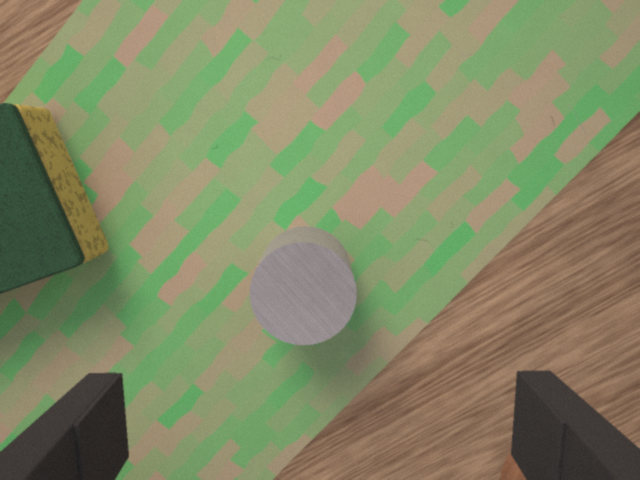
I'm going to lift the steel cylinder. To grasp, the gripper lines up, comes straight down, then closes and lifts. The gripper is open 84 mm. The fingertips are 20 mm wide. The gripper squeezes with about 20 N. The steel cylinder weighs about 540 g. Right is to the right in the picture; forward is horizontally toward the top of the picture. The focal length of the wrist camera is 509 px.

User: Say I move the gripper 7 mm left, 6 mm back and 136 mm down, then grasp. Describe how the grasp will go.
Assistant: It's held firmly, and lifts cleanly.

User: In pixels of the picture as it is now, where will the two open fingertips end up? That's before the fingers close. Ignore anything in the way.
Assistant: (217, 277) and (391, 276)

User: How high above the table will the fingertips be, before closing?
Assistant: 14 mm
